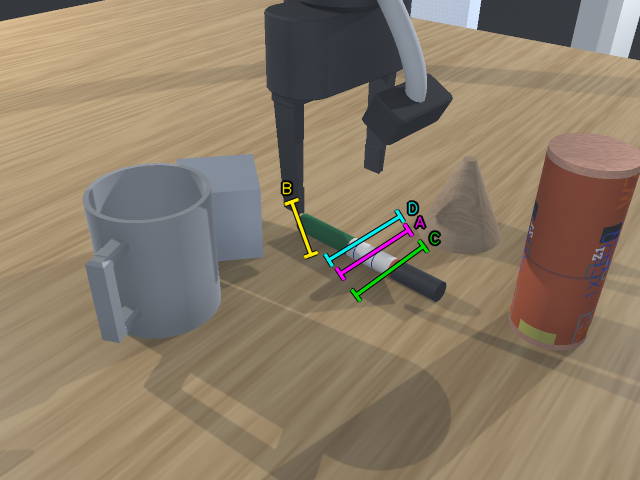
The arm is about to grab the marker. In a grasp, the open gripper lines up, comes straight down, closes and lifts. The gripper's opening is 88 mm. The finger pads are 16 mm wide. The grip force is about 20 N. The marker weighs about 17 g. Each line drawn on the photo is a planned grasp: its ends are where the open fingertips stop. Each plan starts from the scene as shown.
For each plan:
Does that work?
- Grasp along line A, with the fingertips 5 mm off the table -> Yes
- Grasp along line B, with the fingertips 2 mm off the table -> No
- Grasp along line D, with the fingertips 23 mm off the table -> No
